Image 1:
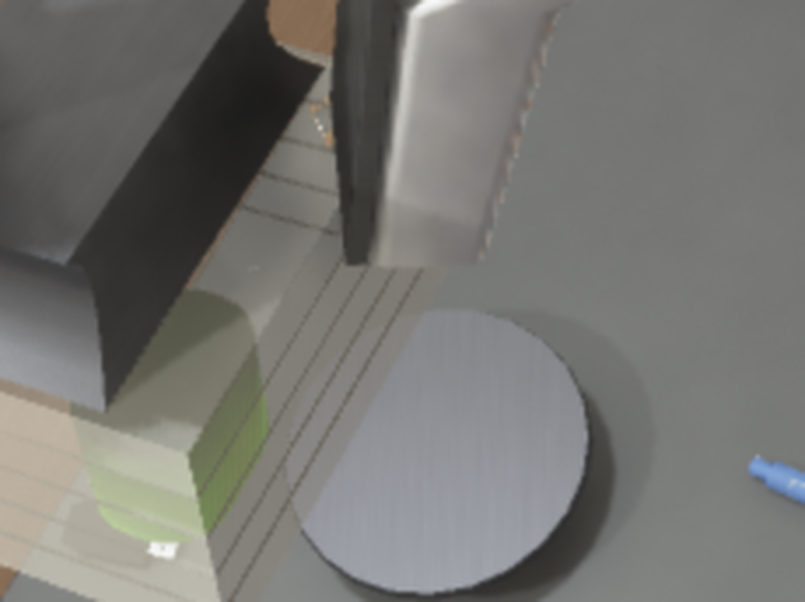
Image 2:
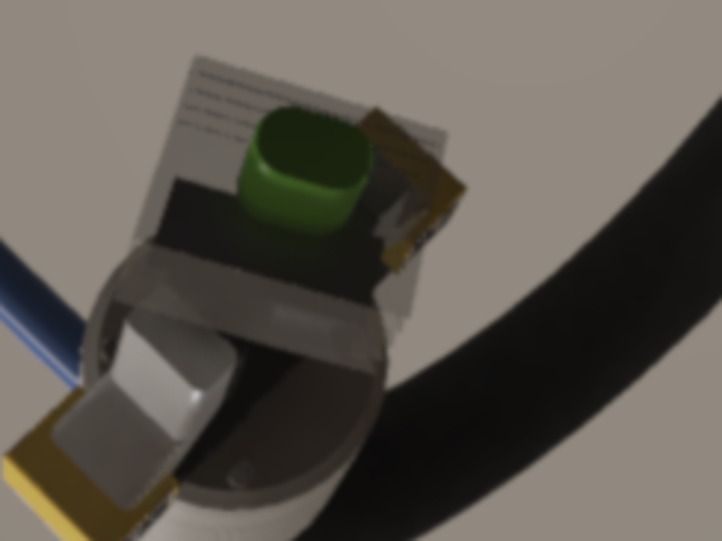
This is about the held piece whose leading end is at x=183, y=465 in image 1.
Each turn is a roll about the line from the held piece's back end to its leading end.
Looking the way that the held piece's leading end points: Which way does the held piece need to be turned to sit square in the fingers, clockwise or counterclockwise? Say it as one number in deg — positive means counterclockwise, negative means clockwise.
29
